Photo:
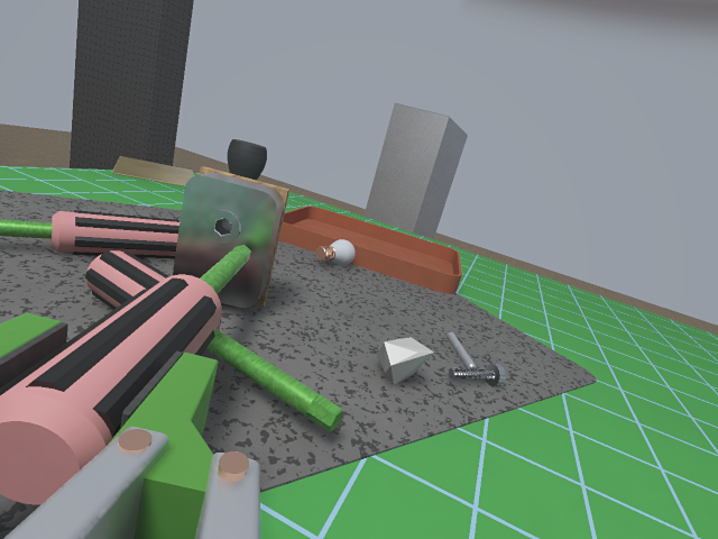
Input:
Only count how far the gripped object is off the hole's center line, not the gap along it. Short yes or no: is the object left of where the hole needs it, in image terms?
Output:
No
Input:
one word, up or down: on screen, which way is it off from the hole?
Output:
down
